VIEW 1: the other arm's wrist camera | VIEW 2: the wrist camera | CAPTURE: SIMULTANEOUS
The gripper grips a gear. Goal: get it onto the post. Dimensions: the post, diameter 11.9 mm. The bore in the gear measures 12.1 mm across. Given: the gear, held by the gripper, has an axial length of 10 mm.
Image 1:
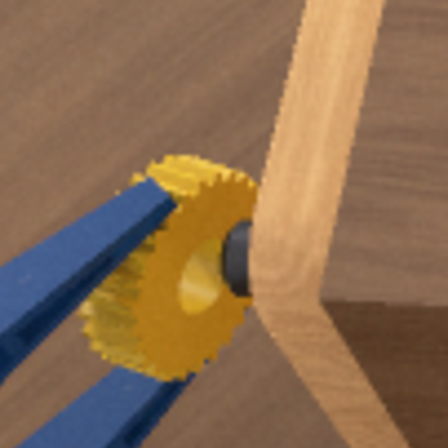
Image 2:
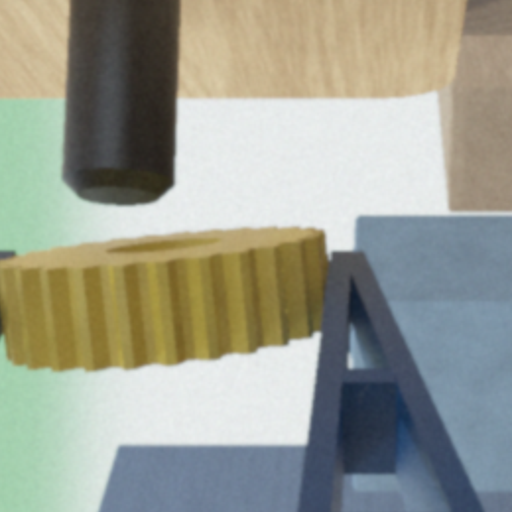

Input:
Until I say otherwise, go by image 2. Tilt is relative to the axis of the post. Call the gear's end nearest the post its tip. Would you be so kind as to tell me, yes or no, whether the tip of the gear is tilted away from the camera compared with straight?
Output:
No
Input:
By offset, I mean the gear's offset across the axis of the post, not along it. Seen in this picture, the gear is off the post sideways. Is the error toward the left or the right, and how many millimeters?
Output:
Toward the right, 4.8 mm
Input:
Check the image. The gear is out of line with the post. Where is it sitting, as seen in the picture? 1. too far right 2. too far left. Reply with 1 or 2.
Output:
1
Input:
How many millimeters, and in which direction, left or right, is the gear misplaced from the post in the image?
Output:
4.8 mm, right
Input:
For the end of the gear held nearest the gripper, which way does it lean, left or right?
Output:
right
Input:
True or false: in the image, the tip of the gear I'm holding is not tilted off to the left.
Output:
False
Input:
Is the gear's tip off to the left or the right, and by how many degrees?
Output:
The left, 8°
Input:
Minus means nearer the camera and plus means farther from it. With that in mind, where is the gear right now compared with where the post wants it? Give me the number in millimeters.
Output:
-2.1 mm
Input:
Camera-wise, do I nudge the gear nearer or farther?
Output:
farther
